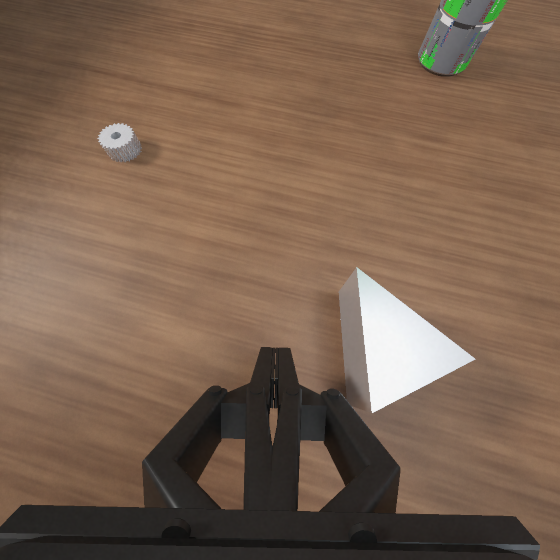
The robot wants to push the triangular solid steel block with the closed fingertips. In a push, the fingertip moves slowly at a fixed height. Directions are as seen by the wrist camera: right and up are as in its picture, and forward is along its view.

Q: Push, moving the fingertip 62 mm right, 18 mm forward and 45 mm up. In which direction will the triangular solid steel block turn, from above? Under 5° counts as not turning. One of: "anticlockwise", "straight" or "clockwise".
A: clockwise

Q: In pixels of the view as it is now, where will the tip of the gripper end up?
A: (376, 278)

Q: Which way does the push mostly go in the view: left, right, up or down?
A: right

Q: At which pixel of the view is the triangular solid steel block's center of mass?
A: (383, 346)

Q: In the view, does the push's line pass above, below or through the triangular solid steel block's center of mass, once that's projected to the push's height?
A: Above it

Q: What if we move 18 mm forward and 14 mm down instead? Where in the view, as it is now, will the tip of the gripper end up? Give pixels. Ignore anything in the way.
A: (275, 373)

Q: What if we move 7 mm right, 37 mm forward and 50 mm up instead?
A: (286, 270)

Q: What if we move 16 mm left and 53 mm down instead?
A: (245, 455)

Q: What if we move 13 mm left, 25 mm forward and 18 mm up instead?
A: (255, 319)

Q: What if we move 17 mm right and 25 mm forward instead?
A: (302, 347)

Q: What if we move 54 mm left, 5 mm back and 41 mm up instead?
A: (173, 284)
